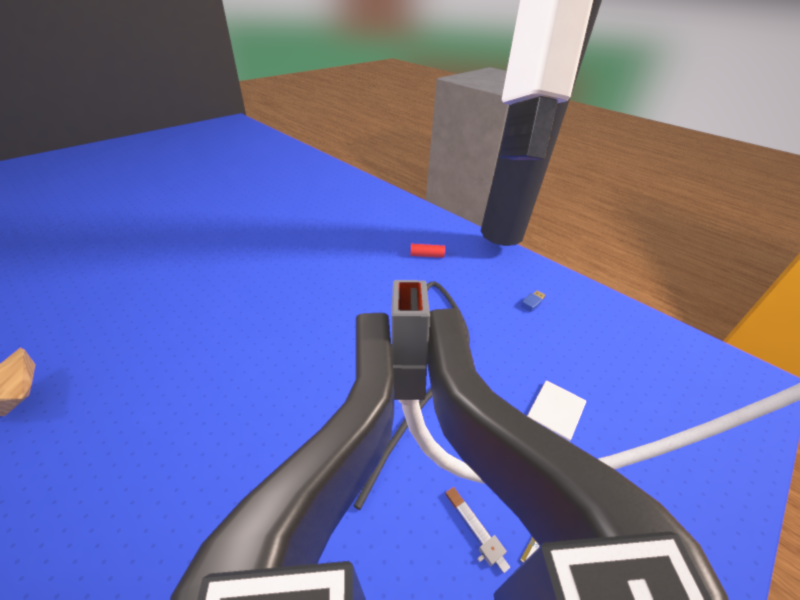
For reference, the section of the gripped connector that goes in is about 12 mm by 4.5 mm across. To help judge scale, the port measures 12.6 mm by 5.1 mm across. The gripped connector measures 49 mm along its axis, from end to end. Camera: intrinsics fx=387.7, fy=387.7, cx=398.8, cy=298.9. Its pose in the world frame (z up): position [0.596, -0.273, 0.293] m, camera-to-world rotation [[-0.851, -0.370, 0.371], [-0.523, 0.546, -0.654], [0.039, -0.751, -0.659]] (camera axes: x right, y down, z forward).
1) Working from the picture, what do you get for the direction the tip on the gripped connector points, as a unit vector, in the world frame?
[-0.13, 0.39, -0.91]
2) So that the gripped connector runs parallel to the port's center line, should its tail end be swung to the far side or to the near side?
near side
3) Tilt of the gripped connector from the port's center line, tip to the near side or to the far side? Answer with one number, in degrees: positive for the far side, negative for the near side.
-14
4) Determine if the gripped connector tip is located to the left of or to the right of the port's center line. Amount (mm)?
21.6 mm right
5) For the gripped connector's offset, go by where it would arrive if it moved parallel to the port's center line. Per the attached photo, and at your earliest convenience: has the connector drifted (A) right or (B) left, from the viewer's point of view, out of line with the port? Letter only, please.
A
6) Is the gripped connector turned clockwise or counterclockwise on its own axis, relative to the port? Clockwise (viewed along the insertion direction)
counterclockwise
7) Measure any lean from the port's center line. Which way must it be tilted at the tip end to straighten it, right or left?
right
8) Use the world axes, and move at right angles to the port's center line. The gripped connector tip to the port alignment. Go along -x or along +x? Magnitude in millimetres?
11.3 mm +x
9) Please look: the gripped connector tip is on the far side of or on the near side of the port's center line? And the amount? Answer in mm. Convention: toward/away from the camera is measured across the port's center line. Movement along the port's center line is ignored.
25.3 mm to the far side
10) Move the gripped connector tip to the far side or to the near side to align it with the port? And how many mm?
25.3 mm to the near side
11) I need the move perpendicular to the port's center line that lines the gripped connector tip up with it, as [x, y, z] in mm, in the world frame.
[11.3, 31.1, 3.1]
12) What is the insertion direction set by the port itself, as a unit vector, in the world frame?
[-0.13, 0.15, -0.98]
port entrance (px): (410, 295)
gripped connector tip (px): (521, 158)
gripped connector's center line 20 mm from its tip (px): (541, 61)
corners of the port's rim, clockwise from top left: (398, 281), (420, 282), (423, 311), (397, 310)
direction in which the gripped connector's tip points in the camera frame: [-0.13, 0.95, 0.29]
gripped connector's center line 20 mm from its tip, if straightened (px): (537, 56)
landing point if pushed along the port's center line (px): (506, 256)
